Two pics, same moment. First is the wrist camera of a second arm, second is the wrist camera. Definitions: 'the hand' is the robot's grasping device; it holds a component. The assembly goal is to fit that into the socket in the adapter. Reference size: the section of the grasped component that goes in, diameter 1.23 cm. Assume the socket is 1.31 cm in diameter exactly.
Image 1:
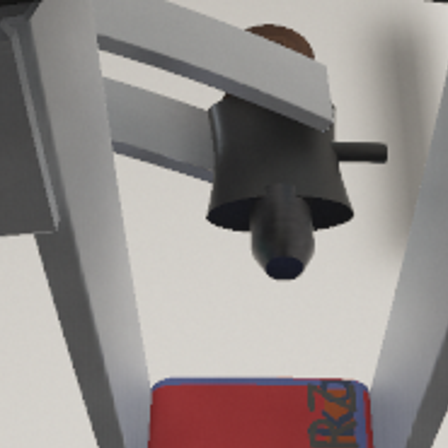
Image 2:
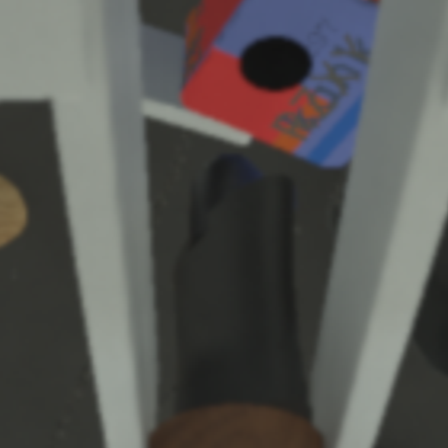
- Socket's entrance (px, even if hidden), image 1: [263, 408]
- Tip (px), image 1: [284, 268]
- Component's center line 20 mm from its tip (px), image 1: [279, 198]
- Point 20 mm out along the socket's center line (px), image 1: [263, 318]
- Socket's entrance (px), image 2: [275, 64]
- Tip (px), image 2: [229, 170]
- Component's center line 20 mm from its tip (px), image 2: [231, 264]
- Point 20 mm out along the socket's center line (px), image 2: [277, 139]
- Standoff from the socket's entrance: 27 mm
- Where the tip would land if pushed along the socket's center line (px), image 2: [231, 65]
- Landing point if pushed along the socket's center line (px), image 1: [288, 389]

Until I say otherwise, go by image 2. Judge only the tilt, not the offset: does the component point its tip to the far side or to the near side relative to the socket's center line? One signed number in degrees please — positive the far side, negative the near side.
1

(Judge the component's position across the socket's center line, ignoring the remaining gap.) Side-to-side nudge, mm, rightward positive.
8 mm

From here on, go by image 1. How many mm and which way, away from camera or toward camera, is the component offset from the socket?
6 mm toward the camera.

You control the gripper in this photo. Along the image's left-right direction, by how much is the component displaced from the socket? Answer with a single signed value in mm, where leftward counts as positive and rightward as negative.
-4 mm

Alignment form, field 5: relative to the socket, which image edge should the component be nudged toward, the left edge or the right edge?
Left edge
